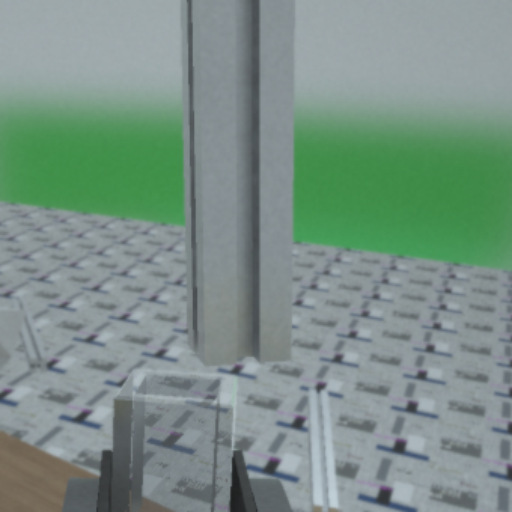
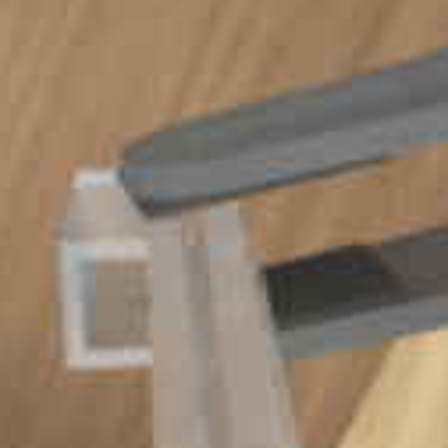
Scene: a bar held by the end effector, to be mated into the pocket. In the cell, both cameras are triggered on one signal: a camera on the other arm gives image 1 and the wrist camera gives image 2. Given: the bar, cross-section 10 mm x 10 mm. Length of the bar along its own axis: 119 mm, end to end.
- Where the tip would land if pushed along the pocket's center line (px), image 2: (205, 238)
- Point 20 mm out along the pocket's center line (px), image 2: (122, 368)
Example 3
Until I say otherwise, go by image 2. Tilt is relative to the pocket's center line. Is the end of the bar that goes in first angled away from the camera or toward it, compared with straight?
toward
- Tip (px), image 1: (236, 352)
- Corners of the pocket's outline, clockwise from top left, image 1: (146, 372), (221, 377), (216, 399), (134, 392)
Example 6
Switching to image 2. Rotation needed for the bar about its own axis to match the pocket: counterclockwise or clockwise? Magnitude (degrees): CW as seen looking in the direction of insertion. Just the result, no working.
Clockwise, 16.9°
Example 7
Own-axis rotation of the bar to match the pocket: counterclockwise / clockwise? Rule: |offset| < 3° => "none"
Clockwise
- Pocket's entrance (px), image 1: (179, 384)
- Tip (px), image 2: (205, 257)
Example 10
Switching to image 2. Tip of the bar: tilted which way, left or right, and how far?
2.4° to the left
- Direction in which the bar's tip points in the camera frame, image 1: [0.04, 0.98, 0.21]
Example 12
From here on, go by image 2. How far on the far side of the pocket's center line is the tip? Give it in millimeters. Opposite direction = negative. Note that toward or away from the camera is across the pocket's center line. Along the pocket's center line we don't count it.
-8.3
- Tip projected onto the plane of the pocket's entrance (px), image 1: (233, 408)
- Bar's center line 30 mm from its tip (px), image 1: (235, 91)
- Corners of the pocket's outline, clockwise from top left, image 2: (80, 261), (174, 259), (178, 348), (84, 351)
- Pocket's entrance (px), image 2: (129, 305)
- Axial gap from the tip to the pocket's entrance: 7.0 mm
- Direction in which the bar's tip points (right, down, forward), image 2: [-0.02, -0.40, 0.92]
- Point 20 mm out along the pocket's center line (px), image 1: (185, 235)
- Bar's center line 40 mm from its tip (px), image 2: (225, 417)
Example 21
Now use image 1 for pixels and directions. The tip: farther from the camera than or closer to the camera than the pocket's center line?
Closer
